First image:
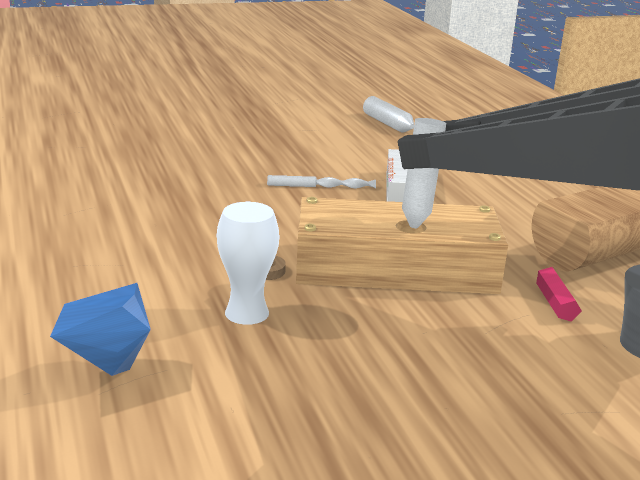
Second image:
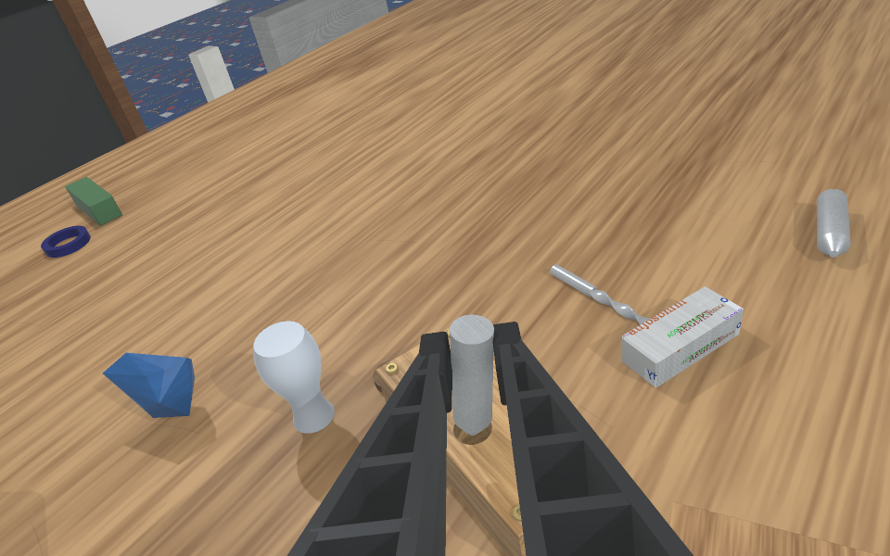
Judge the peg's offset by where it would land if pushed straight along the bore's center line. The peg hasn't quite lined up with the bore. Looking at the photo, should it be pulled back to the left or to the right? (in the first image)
It should be pulled back to the left.
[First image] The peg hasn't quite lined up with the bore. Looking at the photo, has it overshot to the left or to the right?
It has overshot to the right.
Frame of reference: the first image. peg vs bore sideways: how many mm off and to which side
1.4 mm, right
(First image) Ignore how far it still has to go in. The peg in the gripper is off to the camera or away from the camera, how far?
To the camera, 0.7 mm.
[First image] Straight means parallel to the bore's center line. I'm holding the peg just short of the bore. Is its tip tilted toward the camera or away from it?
Toward the camera.
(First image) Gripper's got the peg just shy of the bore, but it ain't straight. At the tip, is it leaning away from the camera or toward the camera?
Toward
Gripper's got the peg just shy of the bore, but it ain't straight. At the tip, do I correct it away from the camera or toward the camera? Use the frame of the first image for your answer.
Away
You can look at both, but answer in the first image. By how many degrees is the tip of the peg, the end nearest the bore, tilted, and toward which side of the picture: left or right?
3° to the left
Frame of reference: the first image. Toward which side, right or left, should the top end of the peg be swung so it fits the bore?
left
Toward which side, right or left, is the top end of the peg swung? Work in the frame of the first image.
right
